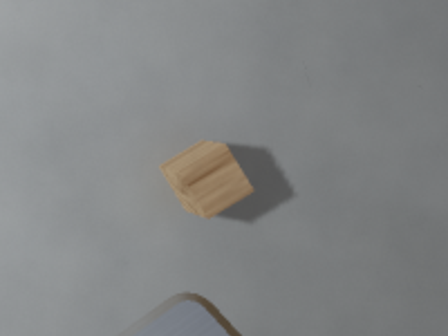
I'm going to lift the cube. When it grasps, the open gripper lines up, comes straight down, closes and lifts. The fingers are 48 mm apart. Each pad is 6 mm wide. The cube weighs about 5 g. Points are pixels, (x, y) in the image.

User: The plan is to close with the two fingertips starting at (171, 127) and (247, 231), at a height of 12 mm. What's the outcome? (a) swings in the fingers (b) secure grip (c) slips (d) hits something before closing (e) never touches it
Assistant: b
